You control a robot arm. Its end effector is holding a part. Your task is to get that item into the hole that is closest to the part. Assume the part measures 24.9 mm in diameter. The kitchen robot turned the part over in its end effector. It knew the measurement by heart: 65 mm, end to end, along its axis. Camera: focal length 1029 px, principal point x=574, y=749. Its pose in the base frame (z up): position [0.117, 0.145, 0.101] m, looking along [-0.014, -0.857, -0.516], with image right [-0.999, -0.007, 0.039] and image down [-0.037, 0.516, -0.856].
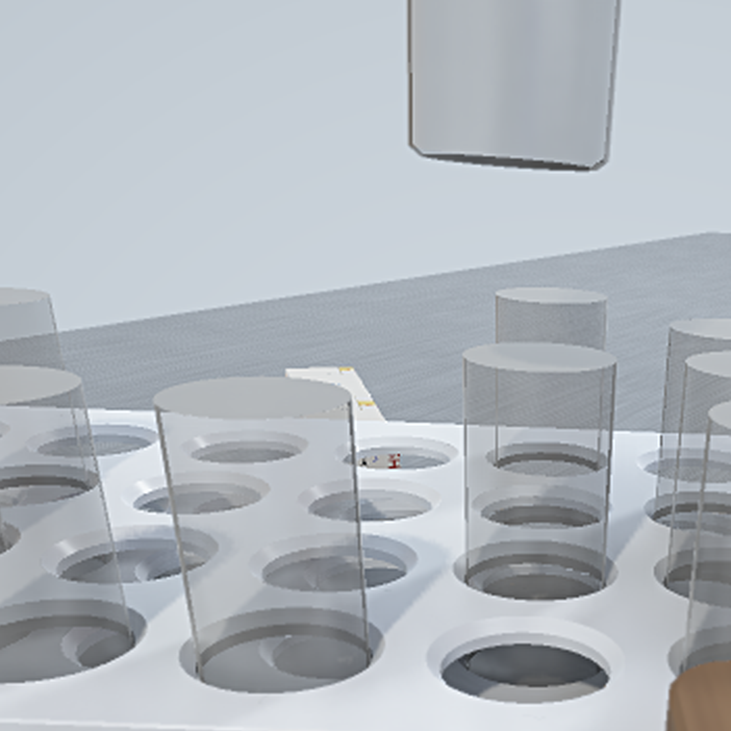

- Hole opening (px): x=525, y=656
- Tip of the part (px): x=508, y=162
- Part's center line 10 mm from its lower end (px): x=512, y=65
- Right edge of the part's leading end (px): x=598, y=169
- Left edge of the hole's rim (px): x=439, y=654
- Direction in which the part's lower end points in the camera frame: [-0.07, 0.84, 0.53]
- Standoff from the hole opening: 64 mm
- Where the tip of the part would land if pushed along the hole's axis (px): x=506, y=630
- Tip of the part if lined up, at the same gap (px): x=533, y=165
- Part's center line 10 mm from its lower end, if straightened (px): x=509, y=65
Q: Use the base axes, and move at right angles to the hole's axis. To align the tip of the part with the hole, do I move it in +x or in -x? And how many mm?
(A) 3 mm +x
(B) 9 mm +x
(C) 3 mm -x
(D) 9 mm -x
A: C
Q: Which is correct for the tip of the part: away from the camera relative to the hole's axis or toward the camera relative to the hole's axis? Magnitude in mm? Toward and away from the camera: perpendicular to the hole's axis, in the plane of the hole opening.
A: Away, 9 mm
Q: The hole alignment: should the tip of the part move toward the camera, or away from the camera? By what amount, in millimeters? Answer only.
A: Toward, 9 mm
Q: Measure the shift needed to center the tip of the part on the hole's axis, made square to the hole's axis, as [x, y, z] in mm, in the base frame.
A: [-3.5, 9.0, 0.0]
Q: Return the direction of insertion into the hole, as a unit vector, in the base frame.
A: [0.00, 0.00, -1.00]
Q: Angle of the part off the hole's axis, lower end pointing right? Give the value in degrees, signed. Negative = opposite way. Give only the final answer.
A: -2
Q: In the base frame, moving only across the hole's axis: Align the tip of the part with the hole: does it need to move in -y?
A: No
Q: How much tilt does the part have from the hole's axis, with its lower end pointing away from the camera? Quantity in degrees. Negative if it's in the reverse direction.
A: +1
